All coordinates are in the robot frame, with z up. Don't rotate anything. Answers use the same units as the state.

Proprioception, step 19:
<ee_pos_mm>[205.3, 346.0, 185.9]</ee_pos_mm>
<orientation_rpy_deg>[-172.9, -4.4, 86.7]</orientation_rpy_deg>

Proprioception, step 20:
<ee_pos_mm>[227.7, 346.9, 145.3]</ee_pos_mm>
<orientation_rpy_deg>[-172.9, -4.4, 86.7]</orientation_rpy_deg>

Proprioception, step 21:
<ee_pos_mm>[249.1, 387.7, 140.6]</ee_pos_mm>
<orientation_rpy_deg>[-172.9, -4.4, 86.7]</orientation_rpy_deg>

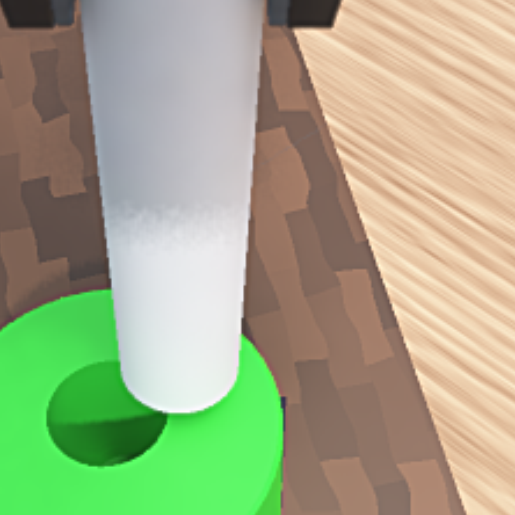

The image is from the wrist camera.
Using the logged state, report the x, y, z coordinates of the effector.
[249.1, 387.7, 140.6]
